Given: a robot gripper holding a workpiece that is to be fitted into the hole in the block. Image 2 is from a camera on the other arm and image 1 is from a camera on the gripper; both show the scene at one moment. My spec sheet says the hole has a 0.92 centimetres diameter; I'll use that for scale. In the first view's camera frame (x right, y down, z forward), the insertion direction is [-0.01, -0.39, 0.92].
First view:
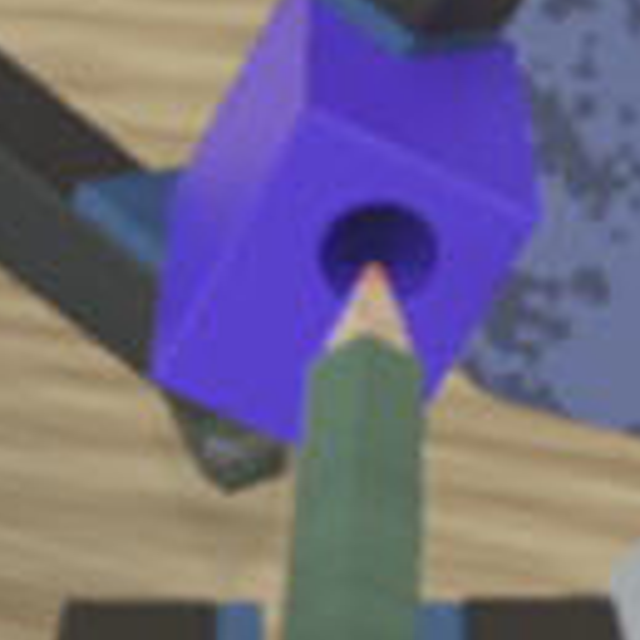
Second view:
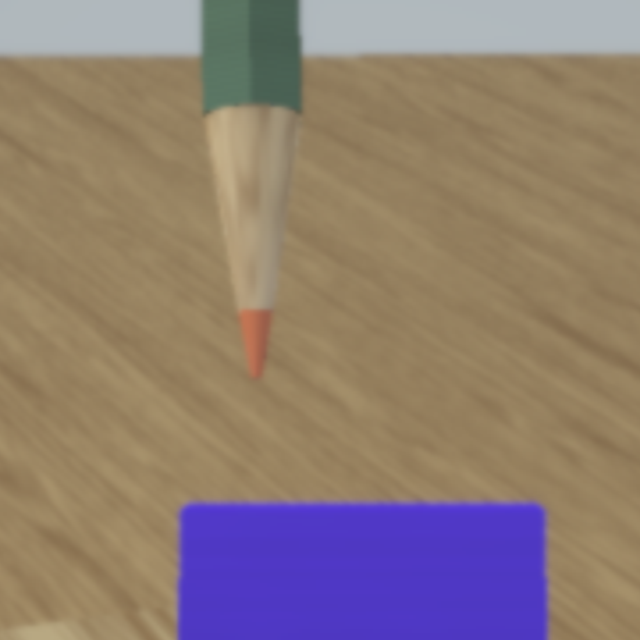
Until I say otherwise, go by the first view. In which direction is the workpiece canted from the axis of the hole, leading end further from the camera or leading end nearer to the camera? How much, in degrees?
3° further

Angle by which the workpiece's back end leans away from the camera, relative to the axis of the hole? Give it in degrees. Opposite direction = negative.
-3

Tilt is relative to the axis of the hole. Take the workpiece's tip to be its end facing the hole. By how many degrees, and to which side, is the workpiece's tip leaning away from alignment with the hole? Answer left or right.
2 degrees, right

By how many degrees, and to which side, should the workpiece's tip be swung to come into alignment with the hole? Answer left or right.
2 degrees, left

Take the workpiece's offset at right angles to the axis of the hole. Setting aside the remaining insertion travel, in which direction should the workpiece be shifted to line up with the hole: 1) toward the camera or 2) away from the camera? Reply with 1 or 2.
2

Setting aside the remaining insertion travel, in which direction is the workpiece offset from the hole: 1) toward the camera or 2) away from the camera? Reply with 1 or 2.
1

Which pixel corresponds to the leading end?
(373, 270)

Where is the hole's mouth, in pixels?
(379, 258)

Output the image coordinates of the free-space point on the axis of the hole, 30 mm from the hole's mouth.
(385, 451)

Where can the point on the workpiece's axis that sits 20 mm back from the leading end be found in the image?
(366, 390)

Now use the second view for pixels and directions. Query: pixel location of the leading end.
(256, 377)

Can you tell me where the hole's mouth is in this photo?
(302, 525)

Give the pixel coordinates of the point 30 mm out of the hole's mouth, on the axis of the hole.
(304, 145)

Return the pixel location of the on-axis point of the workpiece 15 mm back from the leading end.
(254, 183)

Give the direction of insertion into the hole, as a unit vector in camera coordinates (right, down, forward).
[0.00, 0.98, -0.20]

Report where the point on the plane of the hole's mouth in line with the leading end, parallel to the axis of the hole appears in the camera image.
(255, 520)

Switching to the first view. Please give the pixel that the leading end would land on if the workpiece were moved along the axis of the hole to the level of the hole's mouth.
(372, 207)

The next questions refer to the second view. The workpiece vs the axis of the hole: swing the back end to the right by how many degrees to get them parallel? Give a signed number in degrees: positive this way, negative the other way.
+1

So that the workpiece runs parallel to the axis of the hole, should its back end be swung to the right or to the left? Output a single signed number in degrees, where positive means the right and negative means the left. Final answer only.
+1
